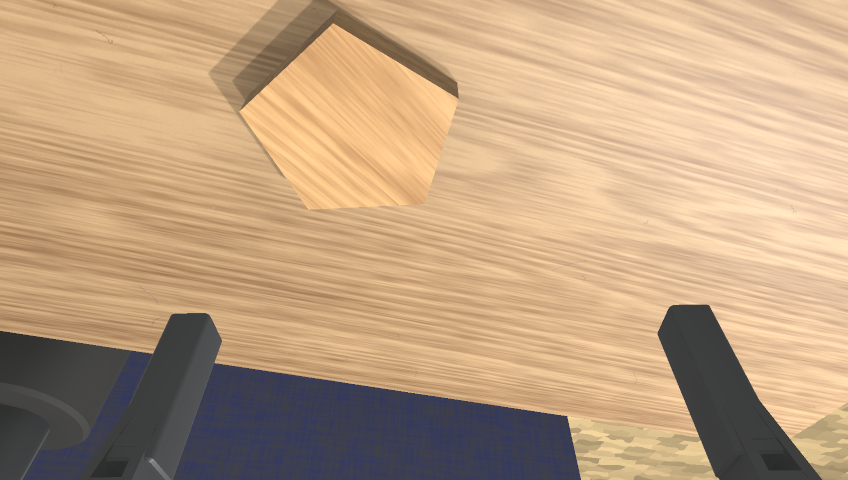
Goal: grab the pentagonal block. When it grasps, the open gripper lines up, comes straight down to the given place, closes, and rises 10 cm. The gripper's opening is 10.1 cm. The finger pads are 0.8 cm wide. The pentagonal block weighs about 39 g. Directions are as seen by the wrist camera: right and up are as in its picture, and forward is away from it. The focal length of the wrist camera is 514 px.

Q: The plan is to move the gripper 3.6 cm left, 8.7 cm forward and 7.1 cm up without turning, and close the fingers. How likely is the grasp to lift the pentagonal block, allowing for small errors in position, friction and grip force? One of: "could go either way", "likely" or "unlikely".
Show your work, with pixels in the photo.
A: Open fingertips: [215, 111] and [469, 105]
Their height above the table: 0.8 cm
Way in: clear.
The fingers overlap it by 0.6 cm from their tips.
Width at the pads: 8.3 cm
Once gripped, the pads press on it about 5° from head-on.
Weight: about 39 g
Center of mass: [355, 127], 0.9 cm horizontally from the middle of where it's gripped
The pads can hold that.
Answer: likely

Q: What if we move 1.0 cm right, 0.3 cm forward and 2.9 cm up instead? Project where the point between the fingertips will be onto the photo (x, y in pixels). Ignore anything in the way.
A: [481, 197]

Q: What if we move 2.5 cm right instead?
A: [548, 323]

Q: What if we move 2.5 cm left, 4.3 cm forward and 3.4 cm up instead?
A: [352, 191]
